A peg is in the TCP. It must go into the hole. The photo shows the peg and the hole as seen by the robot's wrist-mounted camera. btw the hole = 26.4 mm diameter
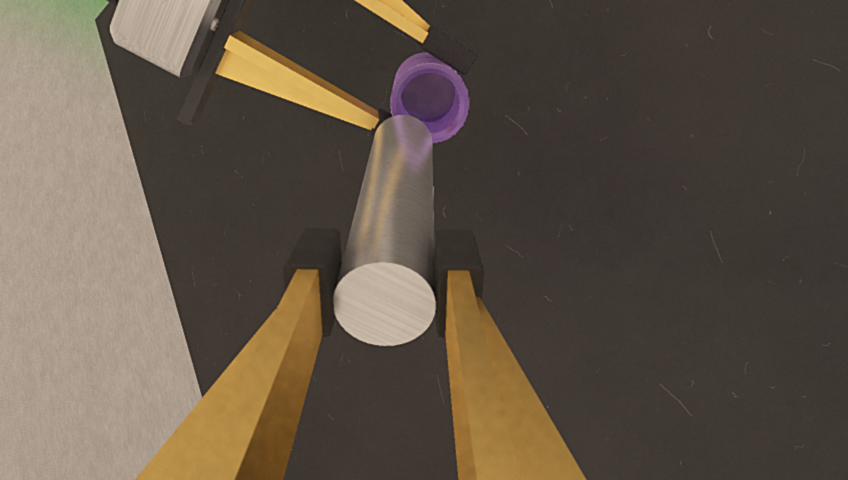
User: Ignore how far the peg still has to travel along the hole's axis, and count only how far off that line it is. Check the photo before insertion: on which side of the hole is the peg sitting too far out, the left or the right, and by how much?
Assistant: The left, 12 mm

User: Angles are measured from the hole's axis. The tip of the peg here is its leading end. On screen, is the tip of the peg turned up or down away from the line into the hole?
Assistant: up

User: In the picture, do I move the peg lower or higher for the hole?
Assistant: Move it higher in the picture.

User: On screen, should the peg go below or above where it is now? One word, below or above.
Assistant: above

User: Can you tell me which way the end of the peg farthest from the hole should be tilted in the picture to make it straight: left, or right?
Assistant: Right
